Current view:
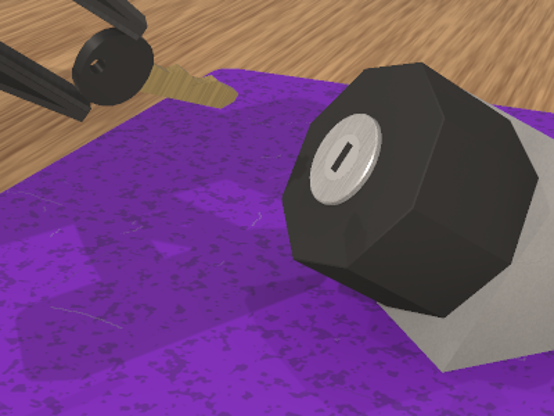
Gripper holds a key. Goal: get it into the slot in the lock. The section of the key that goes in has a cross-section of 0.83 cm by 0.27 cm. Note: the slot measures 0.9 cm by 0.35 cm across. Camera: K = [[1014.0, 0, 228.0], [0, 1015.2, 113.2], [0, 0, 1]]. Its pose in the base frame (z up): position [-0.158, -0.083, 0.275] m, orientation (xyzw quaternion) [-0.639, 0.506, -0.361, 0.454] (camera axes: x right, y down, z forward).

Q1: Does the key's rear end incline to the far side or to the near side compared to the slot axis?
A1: Near side
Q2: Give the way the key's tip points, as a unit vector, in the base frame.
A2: [0.75, -0.55, -0.37]
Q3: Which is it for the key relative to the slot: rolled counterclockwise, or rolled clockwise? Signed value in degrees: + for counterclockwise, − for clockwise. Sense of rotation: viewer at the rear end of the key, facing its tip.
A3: -7
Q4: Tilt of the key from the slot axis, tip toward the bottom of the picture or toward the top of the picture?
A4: Up
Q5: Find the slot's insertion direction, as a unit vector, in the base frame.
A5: [0.44, -0.71, -0.56]
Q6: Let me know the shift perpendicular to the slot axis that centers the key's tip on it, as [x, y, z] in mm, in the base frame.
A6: [1.1, 0.8, -0.2]
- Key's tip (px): (233, 94)
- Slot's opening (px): (341, 157)
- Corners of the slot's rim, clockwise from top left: (347, 141), (353, 145), (335, 173), (330, 168)
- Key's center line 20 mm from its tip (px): (177, 81)
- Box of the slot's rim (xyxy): [330, 141, 353, 173]
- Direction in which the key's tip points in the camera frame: [0.70, 0.15, 0.70]
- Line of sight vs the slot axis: 58°
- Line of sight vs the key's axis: 46°
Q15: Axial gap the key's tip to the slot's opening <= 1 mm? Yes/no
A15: No
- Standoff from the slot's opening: 39.2 mm
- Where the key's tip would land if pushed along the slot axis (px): (344, 158)
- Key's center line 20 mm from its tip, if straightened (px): (171, 59)
